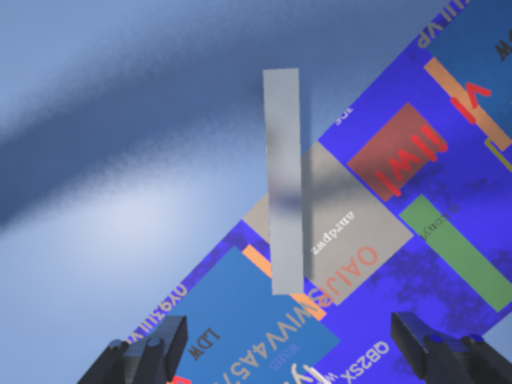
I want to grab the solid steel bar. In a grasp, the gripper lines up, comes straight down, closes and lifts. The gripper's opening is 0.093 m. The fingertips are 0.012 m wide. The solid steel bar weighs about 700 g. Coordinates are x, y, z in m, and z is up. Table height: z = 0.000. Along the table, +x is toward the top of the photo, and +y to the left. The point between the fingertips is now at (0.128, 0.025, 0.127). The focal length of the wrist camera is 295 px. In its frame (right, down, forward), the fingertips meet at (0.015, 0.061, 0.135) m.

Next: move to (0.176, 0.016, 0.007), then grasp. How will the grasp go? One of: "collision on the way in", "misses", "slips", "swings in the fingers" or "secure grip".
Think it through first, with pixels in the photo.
Open fingertips: (232, 185) and (344, 182)
Their height above the table: 0.007 m
Way in: clear.
The fingers overlap it by 0.011 m from their tips.
Width at the pads: 0.026 m
Once gripped, the pads press on it head-on.
Weight: about 700 g
Center of mass: (283, 187), 0.002 m horizontally from the middle of where it's gripped
The pads can hold that.
Answer: secure grip
